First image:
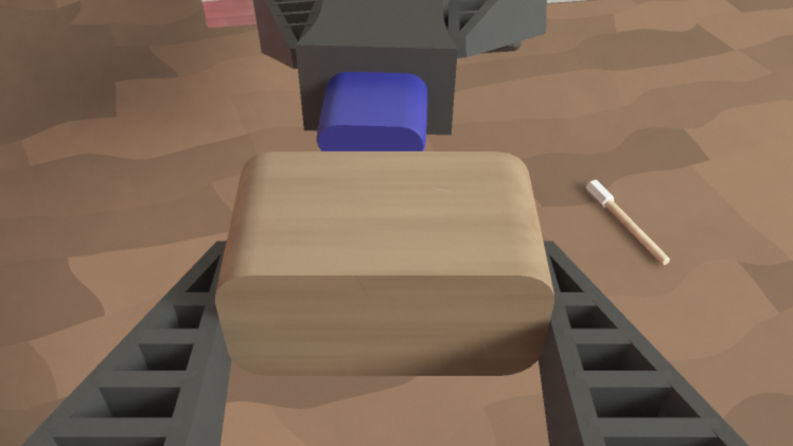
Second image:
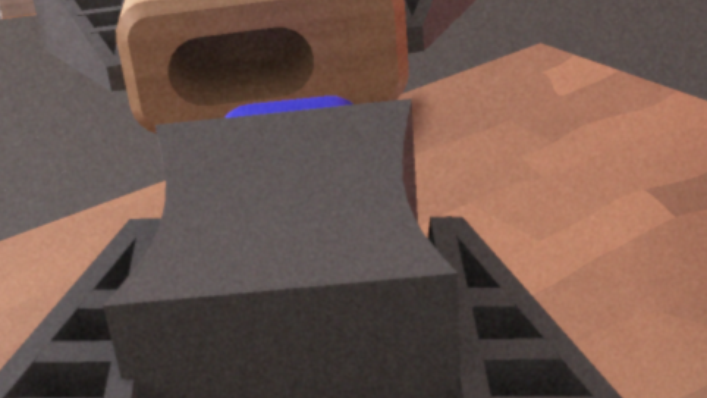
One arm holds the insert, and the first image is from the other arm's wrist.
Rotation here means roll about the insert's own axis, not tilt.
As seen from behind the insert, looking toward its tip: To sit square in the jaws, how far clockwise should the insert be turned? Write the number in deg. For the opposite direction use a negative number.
+6
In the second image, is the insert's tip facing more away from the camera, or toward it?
away
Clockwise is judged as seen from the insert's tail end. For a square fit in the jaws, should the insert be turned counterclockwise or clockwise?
clockwise
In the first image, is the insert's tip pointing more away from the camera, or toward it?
toward
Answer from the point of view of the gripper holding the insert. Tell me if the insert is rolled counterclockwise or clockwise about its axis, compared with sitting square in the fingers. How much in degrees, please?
counterclockwise, 6 deg
